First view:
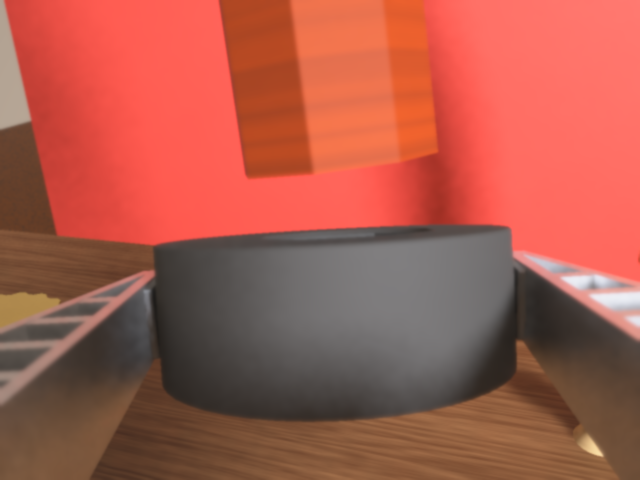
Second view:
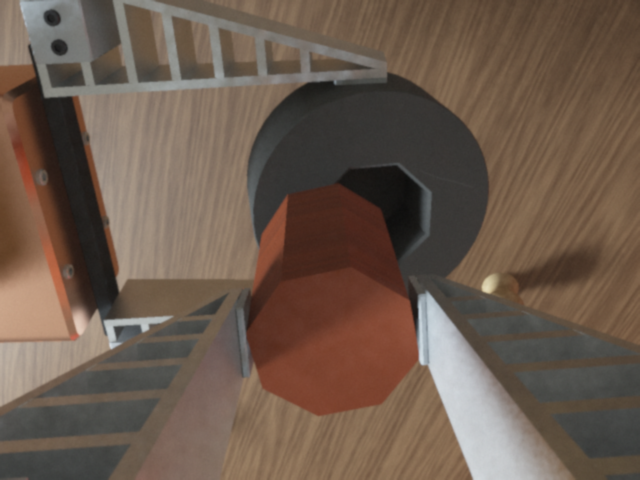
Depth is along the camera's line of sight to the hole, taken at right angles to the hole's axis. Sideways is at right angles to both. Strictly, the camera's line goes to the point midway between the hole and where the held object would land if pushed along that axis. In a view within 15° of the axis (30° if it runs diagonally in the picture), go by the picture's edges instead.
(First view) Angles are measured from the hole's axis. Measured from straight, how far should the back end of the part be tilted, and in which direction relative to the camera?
8°, away from the camera

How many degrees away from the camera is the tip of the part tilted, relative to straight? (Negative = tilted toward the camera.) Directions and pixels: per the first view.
8°

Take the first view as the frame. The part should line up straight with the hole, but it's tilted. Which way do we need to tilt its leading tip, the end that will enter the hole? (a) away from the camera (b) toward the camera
b

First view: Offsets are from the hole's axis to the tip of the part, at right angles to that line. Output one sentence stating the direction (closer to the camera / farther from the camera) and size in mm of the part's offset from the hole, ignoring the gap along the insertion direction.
The part is 18 mm closer to the camera.

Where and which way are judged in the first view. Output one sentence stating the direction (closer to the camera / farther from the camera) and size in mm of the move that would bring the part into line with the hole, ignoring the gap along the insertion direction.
Move it 18 mm farther from the camera.

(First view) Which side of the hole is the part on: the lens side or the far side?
the lens side

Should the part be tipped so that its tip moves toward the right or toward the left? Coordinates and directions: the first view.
Its tip should move toward the left.

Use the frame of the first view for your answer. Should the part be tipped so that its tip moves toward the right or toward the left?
Its tip should move toward the left.

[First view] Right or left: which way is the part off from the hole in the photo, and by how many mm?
Left, 1 mm

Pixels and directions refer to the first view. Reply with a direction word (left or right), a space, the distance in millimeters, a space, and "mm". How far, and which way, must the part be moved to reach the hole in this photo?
right 1 mm
